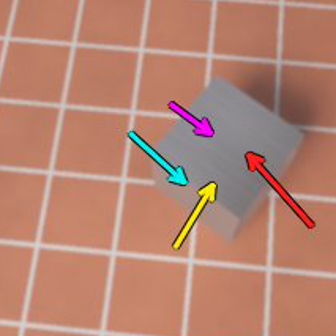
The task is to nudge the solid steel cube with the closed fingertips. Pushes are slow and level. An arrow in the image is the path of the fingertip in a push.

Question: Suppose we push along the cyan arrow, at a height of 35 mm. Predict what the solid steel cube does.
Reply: It slides, and turns counterclockwise by about 35° (seen from above).
